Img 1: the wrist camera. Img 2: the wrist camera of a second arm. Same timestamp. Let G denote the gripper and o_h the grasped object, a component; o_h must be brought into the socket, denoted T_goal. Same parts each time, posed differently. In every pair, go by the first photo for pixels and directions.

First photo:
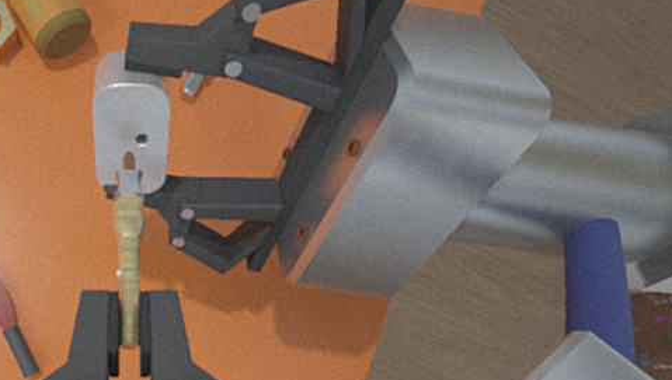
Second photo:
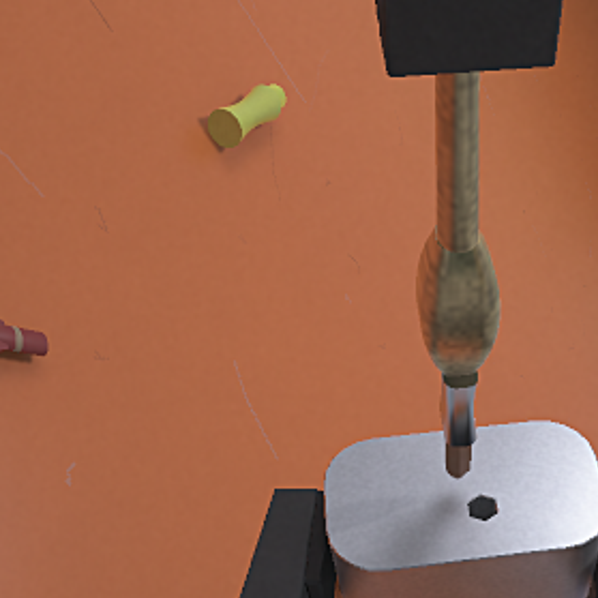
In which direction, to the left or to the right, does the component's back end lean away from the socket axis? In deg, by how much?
1° right

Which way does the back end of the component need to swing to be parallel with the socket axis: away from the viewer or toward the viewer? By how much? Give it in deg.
0°

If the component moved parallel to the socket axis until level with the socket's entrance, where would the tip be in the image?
(128, 147)

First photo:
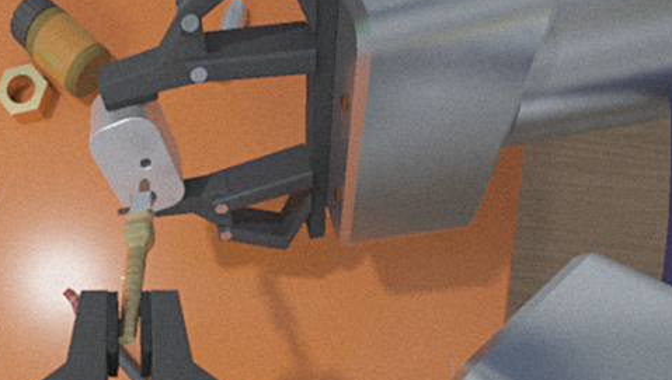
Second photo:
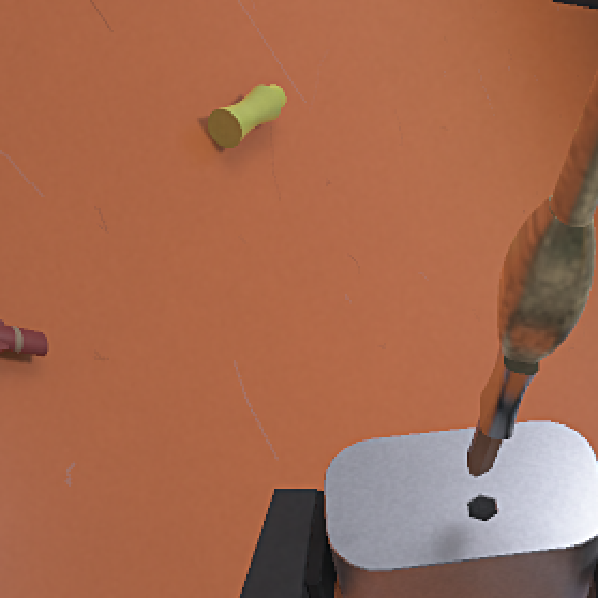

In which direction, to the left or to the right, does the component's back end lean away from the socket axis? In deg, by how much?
5° left

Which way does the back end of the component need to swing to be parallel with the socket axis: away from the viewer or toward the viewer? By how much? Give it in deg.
12° away

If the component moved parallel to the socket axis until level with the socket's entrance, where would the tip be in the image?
(144, 166)

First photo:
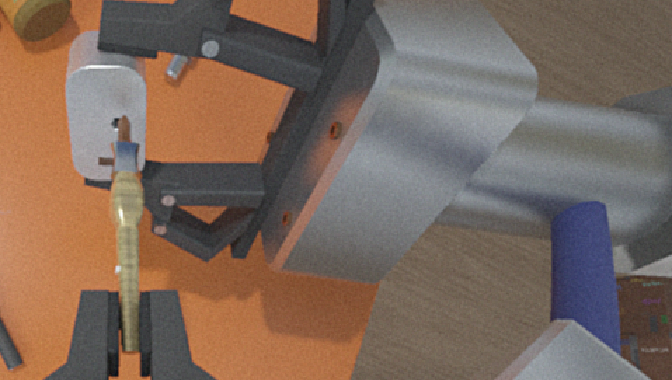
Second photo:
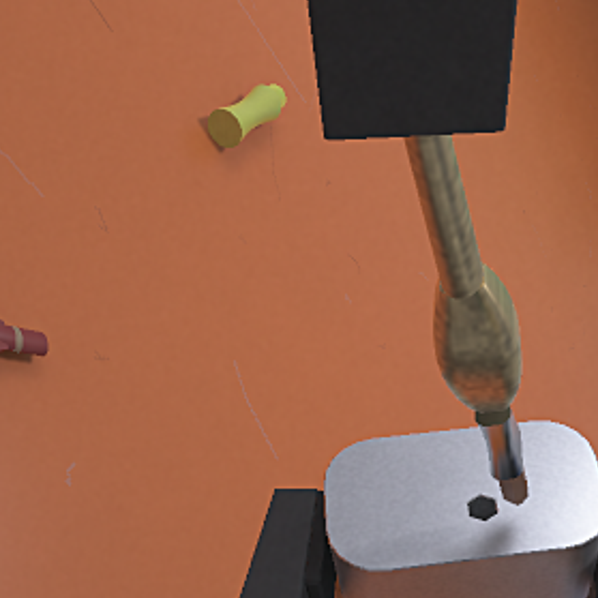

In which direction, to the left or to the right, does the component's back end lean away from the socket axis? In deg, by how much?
1° right

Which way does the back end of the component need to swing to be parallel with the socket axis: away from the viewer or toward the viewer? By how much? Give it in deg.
12° toward

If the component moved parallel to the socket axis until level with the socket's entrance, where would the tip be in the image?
(124, 110)
